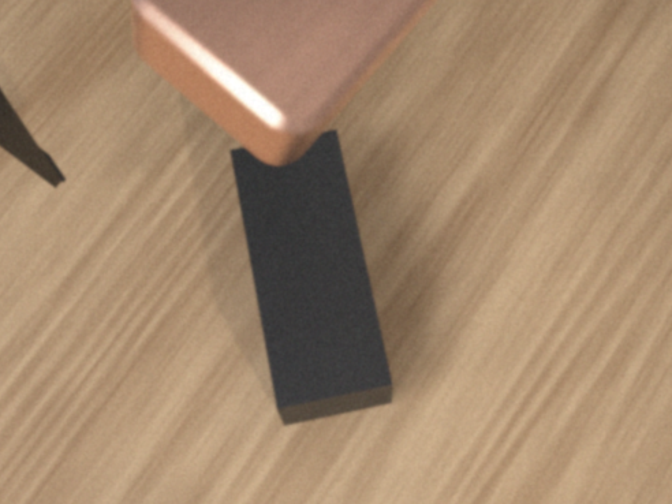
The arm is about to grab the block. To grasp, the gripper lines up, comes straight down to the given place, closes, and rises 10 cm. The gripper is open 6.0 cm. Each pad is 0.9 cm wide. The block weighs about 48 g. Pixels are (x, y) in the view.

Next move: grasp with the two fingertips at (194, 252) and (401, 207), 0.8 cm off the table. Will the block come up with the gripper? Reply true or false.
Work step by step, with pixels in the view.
Way in: clear.
The fingers overlap it by 1.6 cm from their tips.
Width at the pads: 2.9 cm
Once gripped, the pads press on it head-on.
Weight: about 48 g
Center of mass: (310, 276), 1.5 cm horizontally from the middle of where it's gripped
The pads can hold that.
Answer: true
